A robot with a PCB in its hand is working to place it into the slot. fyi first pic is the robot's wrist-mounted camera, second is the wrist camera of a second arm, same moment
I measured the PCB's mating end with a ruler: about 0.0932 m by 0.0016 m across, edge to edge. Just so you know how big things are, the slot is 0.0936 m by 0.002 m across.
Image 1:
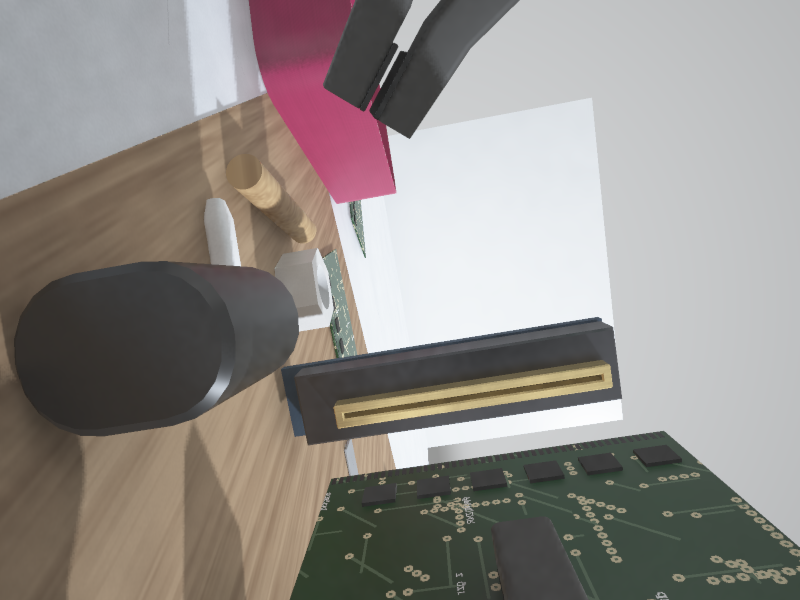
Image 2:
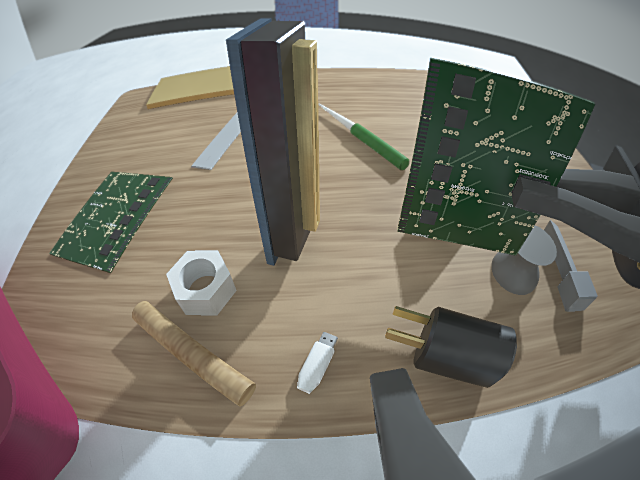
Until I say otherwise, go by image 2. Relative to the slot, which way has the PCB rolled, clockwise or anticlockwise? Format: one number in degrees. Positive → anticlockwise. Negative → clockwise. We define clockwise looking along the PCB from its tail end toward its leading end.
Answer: 0

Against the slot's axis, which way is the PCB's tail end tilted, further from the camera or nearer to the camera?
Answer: further

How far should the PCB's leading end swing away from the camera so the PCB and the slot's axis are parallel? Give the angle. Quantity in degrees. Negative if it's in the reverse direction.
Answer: 2

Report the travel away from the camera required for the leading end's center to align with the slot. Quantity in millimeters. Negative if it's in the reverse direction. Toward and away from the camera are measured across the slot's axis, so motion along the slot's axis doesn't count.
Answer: -2.4

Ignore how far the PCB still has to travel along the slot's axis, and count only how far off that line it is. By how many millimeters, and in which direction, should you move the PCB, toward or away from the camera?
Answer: 2.4 mm toward the camera

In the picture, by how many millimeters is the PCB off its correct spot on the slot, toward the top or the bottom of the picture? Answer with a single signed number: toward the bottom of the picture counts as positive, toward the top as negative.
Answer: -4.3 mm

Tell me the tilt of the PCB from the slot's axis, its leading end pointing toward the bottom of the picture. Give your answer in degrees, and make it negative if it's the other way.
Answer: 1

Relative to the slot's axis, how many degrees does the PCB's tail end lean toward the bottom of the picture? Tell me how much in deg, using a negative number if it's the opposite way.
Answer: -1
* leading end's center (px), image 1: (494, 457)
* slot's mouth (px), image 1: (471, 397)
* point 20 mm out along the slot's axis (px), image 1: (476, 416)
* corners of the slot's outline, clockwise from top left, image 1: (348, 413), (596, 375), (597, 381), (349, 418)
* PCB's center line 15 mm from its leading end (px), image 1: (502, 484)
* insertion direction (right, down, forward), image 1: [0.05, -0.13, 0.99]
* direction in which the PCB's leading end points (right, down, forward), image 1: [0.04, -0.16, 0.99]
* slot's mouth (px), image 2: (316, 151)
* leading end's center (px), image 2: (412, 159)
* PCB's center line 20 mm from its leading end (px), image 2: (456, 168)
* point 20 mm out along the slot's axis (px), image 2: (360, 159)
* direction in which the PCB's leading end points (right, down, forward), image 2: [-0.96, -0.19, 0.20]
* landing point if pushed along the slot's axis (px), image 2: (319, 142)
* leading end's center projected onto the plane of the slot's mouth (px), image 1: (478, 408)

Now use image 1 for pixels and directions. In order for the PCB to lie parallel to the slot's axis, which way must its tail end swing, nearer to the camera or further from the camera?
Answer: nearer

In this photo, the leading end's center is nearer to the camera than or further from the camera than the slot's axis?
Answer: further

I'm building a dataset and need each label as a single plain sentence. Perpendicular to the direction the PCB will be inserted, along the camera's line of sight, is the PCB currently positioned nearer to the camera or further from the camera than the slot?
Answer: It is positioned further from the camera.
